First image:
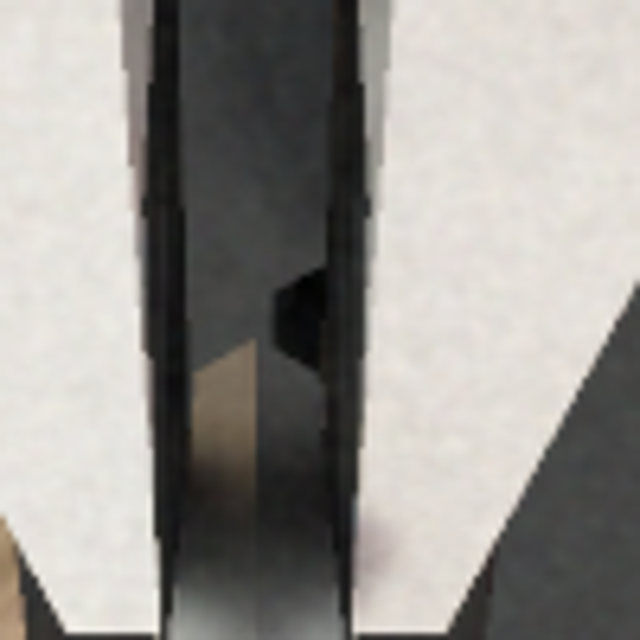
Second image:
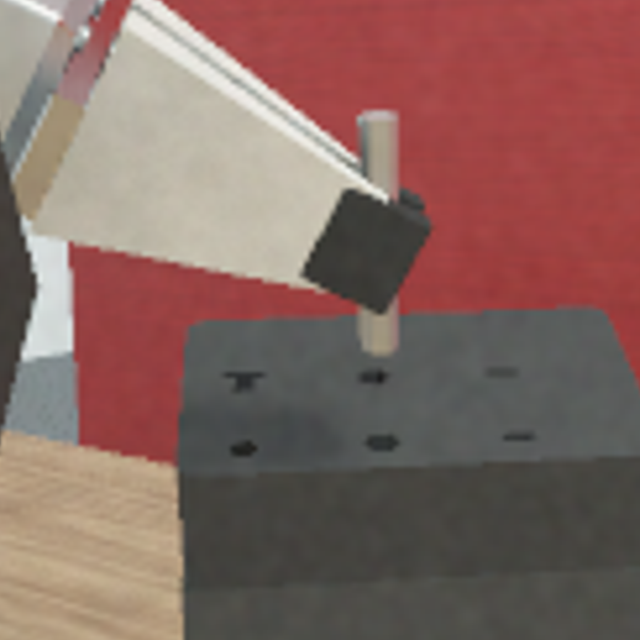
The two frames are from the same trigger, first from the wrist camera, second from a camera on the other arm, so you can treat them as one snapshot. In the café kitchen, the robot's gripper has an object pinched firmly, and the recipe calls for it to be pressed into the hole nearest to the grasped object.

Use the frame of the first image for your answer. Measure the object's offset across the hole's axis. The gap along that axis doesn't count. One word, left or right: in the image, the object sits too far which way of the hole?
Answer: left
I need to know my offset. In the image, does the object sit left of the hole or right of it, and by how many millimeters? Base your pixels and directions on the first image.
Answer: Left of it, 2.2 mm
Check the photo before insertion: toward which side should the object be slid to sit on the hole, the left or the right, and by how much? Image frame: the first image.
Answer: The right, 2.2 mm
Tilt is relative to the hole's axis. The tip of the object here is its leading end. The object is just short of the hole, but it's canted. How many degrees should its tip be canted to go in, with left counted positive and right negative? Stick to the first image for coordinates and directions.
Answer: -5°
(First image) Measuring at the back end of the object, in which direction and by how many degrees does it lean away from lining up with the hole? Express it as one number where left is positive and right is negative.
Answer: -5°
